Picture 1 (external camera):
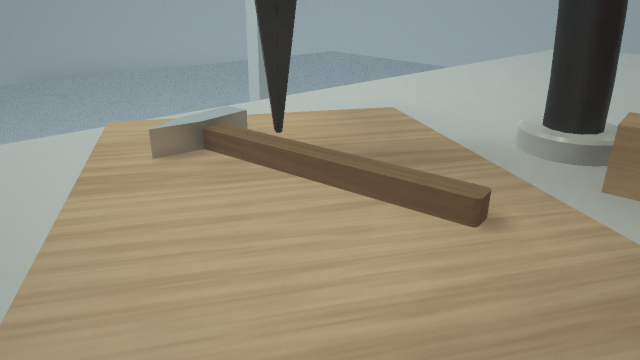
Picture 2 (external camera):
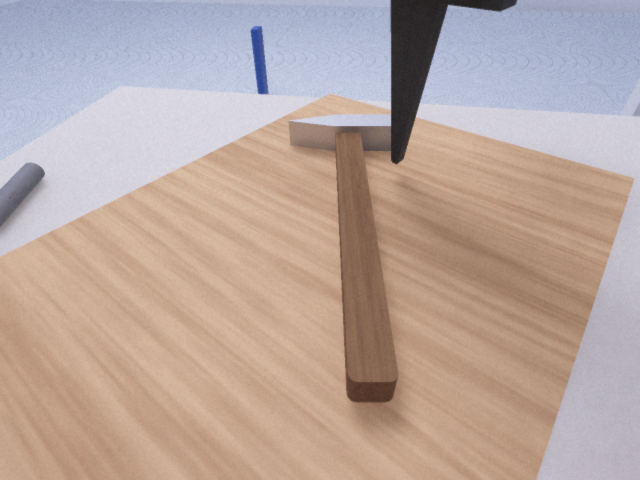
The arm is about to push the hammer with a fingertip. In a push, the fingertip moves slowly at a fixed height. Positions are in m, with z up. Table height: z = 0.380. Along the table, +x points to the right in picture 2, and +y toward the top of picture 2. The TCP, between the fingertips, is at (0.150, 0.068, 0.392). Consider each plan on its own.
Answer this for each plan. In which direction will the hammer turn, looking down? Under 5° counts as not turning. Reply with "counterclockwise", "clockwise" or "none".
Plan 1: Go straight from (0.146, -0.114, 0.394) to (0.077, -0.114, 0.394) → clockwise
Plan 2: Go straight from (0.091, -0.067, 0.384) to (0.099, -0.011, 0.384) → none
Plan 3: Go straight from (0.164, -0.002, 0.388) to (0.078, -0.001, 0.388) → clockwise
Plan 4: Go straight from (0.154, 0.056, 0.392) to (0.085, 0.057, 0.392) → clockwise
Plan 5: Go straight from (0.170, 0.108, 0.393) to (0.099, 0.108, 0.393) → counterclockwise
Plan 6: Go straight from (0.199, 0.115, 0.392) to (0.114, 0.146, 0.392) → counterclockwise
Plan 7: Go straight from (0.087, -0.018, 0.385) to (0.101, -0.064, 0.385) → none
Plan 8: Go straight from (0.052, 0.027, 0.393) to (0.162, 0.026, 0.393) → counterclockwise
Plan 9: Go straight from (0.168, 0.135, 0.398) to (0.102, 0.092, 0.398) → none
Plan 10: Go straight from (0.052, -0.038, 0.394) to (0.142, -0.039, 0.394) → counterclockwise
